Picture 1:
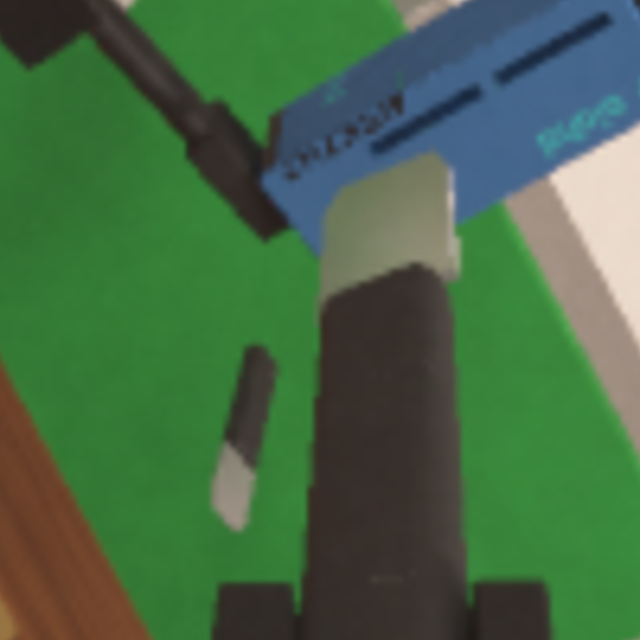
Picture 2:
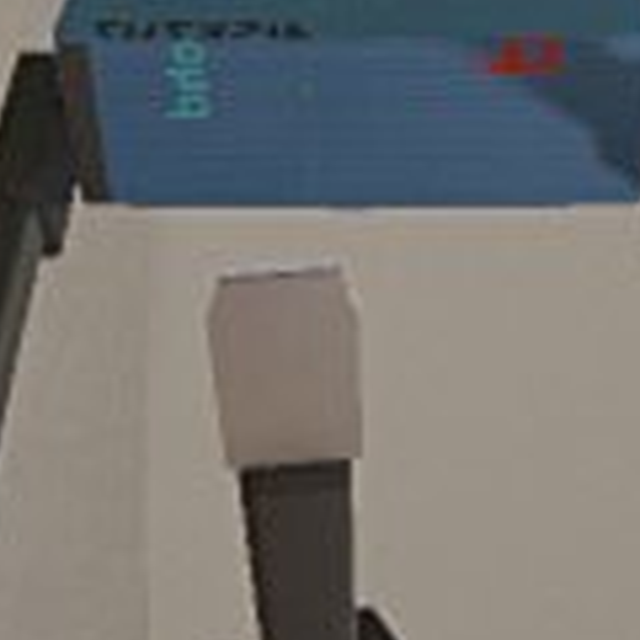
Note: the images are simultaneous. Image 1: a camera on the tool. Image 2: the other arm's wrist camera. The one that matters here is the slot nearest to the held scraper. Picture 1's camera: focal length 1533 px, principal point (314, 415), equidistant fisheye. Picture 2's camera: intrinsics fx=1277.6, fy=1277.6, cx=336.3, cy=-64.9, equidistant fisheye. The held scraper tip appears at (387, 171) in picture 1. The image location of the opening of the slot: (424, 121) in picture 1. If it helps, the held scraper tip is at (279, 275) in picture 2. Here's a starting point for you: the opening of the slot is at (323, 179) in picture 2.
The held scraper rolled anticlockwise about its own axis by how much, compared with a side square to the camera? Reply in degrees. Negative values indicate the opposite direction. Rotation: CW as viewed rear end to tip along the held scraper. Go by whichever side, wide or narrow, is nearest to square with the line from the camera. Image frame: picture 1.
25

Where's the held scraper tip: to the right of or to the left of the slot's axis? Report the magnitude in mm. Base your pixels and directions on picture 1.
Left, 6.3 mm

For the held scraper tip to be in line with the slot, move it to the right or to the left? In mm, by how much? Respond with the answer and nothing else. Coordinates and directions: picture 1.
Right, 6.3 mm

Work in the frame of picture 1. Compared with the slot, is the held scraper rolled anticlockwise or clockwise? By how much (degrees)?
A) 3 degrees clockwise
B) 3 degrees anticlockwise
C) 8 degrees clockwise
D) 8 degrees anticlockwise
C

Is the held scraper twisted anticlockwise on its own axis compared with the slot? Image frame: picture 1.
No

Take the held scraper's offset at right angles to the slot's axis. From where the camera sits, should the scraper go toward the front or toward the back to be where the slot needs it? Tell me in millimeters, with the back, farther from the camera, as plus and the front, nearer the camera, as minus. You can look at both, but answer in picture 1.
-1.8 mm

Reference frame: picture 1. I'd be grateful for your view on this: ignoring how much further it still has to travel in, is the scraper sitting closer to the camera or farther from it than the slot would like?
farther

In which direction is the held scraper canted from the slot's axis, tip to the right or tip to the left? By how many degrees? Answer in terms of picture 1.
0 degrees
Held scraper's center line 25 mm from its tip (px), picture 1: (387, 249)
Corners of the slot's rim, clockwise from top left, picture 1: (365, 146), (476, 82), (485, 95), (374, 158)
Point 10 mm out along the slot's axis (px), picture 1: (426, 147)
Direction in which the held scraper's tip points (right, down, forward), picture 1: [0.04, -0.59, 0.81]
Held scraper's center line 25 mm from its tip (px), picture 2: (288, 398)
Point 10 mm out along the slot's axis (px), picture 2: (326, 238)
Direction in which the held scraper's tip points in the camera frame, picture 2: [-0.03, -0.88, -0.47]
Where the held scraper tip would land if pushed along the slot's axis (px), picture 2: (273, 187)
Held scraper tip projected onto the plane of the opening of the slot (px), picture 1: (387, 131)
